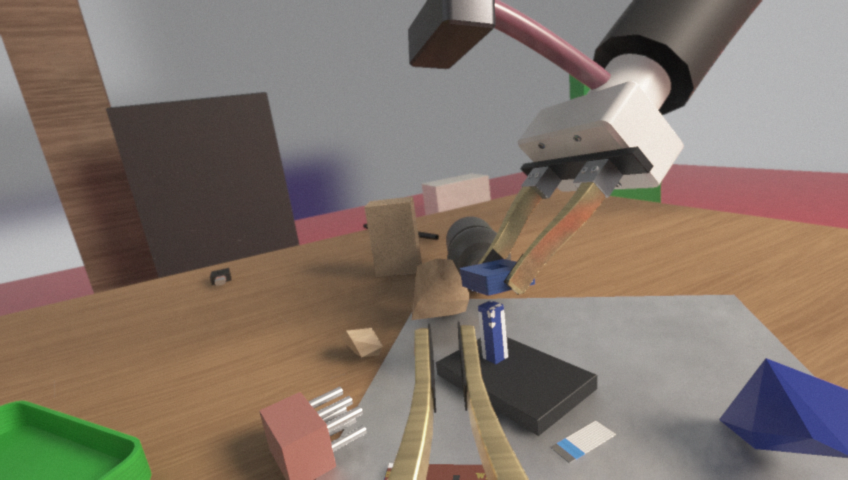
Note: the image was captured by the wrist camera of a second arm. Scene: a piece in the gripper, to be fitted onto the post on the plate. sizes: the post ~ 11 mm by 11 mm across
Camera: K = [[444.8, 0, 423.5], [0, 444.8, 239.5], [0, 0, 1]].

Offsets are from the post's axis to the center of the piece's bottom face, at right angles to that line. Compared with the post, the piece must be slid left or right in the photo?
Left
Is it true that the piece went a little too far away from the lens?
Yes
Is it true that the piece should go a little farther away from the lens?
No
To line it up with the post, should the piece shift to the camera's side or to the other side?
the camera's side
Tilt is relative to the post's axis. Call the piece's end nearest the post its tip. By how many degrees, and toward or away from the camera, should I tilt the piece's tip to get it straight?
9 degrees, away from the camera.
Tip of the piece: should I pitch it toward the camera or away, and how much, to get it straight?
Away, 9°
